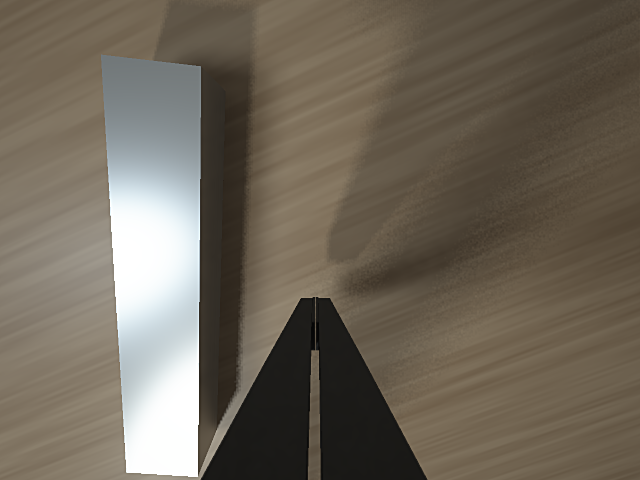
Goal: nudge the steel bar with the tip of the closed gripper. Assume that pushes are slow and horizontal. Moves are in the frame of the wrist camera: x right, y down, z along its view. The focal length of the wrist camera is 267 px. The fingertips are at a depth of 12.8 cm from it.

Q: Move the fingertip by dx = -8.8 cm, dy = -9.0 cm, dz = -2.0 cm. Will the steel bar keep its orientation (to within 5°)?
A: No.

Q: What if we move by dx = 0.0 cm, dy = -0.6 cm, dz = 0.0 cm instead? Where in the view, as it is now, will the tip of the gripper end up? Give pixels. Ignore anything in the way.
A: [315, 296]
